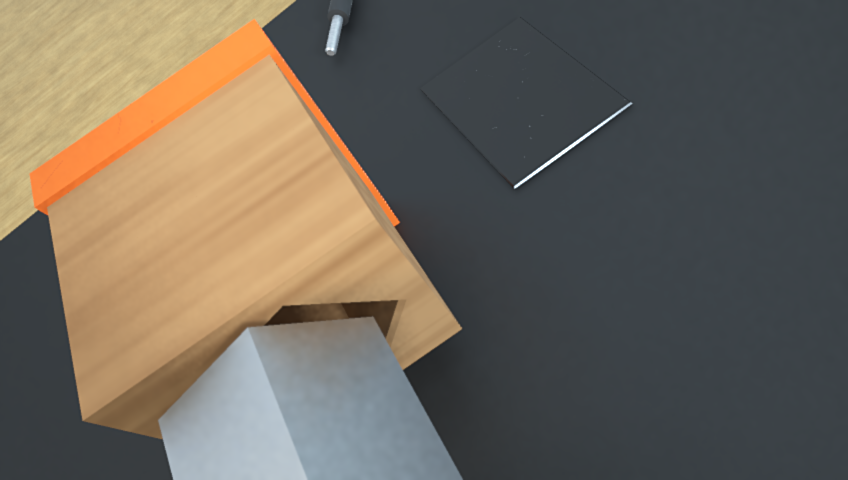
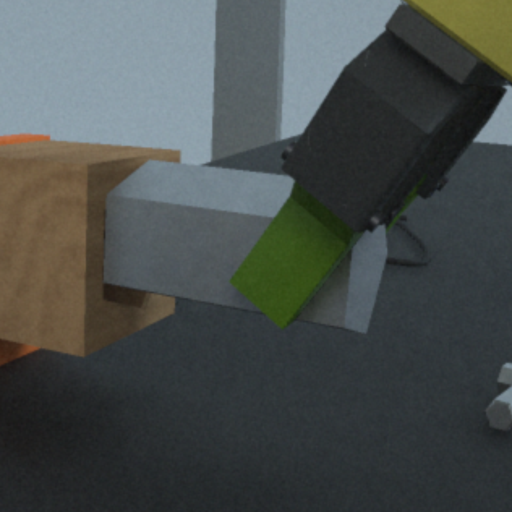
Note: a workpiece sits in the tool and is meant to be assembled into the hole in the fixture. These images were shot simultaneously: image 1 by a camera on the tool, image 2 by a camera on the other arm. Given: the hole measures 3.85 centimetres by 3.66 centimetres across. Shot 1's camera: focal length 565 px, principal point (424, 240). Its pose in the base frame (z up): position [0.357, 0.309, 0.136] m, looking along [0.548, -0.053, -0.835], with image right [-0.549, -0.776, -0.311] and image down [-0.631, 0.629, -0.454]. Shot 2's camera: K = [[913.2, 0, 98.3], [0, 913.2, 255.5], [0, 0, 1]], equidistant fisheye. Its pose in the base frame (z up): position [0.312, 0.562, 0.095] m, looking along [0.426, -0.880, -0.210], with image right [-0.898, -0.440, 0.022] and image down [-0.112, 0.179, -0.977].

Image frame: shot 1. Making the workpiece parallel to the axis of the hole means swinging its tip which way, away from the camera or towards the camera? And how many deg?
1.3° away
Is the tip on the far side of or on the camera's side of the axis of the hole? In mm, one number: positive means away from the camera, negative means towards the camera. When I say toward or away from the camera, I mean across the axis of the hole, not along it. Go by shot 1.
-3.8
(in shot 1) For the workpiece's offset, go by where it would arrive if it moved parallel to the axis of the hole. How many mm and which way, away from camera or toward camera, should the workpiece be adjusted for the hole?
3.8 mm away from the camera.
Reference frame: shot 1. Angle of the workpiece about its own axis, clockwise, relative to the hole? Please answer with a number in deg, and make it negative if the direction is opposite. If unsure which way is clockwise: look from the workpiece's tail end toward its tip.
-0.2
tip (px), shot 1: (279, 380)
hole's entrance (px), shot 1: (310, 365)
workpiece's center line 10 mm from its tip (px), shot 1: (300, 430)
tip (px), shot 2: (135, 229)
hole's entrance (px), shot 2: (135, 246)
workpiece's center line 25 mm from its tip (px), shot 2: (219, 242)
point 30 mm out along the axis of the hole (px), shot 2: (235, 260)
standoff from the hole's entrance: 2.0 mm
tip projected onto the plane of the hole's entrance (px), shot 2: (128, 228)
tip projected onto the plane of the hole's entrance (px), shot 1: (276, 370)
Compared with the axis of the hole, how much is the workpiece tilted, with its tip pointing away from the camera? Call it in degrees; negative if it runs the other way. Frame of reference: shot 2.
0.3
